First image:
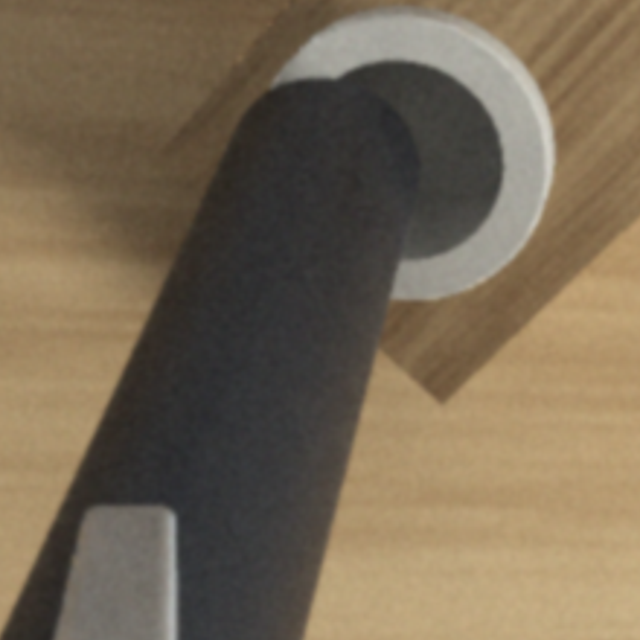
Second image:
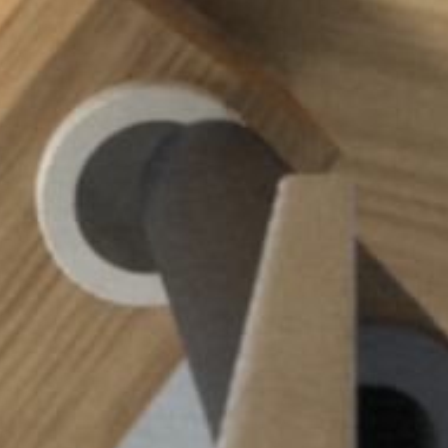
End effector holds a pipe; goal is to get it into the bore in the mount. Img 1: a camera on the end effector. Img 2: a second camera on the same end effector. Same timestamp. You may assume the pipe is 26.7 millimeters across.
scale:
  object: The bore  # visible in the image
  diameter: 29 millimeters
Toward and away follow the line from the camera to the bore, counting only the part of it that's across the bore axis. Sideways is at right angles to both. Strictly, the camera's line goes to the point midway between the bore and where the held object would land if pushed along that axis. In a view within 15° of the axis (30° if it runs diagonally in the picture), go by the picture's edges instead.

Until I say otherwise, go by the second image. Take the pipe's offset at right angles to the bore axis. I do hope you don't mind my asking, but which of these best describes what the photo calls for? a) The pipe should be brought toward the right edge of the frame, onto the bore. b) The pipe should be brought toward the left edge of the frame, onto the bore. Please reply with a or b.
b

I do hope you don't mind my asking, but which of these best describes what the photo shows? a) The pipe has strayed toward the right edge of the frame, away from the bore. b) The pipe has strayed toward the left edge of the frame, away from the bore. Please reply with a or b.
a

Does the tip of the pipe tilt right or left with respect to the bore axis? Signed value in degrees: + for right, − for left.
0

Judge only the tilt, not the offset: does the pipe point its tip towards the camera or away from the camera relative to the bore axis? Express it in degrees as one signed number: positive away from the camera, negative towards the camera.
+9

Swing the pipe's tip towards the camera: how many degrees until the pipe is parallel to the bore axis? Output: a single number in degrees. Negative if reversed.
+9
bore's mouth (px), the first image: x=398, y=162
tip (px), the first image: x=324, y=166
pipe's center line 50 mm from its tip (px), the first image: x=258, y=351
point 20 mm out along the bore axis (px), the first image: x=370, y=207
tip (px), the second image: x=212, y=192
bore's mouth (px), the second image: x=155, y=197
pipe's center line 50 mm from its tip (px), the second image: x=248, y=253
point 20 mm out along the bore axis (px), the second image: x=172, y=235
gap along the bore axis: 2 mm
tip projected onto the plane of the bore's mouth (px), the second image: x=210, y=188
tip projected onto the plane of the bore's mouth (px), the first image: x=327, y=161
